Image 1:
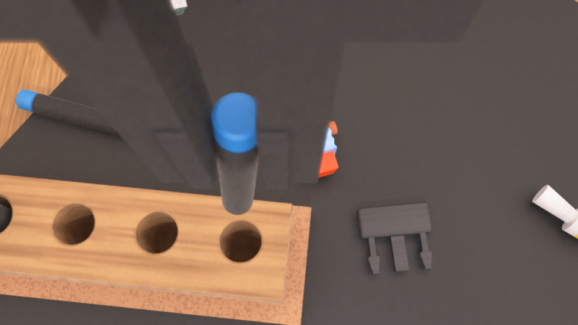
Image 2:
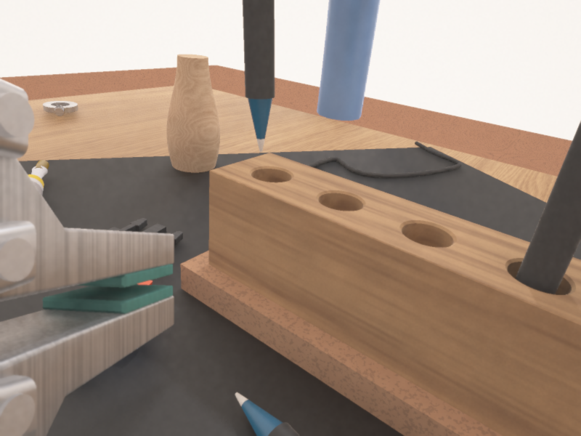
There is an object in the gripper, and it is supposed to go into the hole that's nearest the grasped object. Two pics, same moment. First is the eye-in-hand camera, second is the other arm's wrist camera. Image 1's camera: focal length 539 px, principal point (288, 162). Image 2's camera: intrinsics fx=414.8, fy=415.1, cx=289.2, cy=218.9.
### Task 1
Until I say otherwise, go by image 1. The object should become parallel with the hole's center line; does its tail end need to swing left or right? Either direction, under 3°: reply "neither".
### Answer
left

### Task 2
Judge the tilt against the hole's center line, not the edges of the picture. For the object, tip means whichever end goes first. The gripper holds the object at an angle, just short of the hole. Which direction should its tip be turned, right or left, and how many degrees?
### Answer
Right, 5.2 degrees

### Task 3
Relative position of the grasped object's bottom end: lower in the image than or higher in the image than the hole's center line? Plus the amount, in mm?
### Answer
higher, 10.1 mm

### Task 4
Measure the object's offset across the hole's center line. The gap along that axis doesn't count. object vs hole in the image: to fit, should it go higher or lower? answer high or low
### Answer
low

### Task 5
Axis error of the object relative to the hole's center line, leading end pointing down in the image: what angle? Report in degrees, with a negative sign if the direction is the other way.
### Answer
0.4
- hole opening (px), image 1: (240, 240)
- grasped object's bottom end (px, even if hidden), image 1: (237, 211)
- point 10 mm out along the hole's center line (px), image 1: (238, 237)
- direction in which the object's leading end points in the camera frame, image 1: [-0.09, 0.29, 0.95]
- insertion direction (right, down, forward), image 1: [0.00, 0.28, 0.96]
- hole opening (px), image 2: (271, 174)
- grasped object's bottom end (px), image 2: (261, 151)
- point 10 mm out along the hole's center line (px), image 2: (273, 152)
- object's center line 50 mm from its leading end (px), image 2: (258, 17)
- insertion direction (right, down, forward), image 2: [-0.09, 0.89, 0.45]
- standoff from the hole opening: 12.9 mm
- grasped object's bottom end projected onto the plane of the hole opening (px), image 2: (259, 180)
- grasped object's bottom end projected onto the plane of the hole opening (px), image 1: (240, 217)
